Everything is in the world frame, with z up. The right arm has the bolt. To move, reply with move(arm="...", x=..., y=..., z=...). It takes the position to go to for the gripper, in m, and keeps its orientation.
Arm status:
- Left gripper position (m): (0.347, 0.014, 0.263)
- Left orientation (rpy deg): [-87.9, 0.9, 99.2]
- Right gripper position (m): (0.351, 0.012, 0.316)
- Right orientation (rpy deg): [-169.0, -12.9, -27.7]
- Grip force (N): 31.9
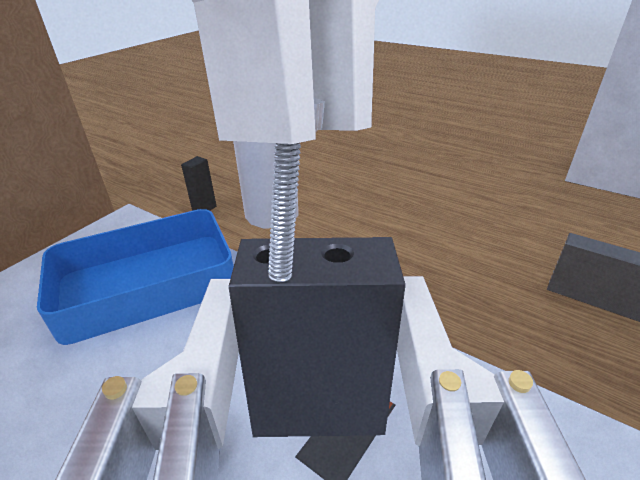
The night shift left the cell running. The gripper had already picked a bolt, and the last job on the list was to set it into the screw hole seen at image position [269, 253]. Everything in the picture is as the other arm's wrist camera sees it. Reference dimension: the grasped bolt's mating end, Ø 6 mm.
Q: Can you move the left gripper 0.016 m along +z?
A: move(arm="left", x=0.347, y=0.014, z=0.279)

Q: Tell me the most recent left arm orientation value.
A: [-87.9, 0.9, 99.2]
